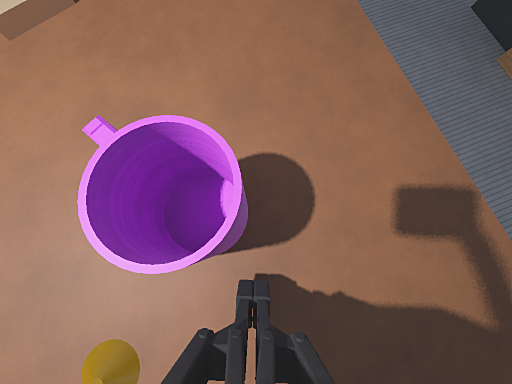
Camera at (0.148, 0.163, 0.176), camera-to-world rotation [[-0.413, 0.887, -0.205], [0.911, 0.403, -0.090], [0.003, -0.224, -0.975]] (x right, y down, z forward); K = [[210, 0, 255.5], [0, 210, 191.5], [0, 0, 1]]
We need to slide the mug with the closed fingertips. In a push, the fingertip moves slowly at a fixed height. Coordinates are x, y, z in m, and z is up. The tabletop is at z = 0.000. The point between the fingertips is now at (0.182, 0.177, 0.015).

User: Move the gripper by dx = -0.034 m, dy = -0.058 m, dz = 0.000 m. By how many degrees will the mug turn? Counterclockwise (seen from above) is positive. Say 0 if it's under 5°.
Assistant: 0

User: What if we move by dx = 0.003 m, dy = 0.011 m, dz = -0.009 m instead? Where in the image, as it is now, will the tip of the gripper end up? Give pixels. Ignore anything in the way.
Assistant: (265, 301)
